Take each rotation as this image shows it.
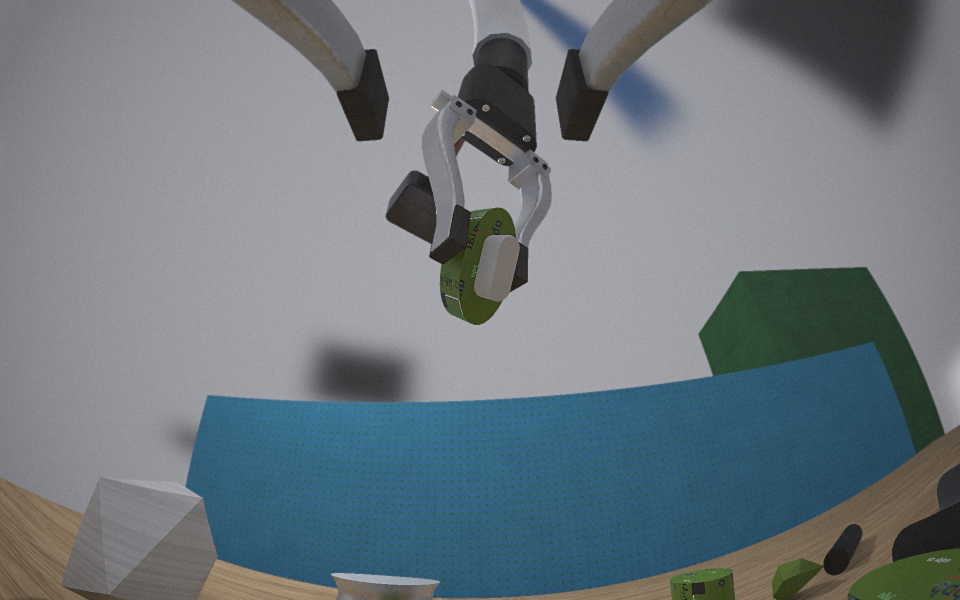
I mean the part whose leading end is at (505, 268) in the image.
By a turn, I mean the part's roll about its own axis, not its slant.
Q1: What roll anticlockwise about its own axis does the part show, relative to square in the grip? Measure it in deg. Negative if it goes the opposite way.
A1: 13
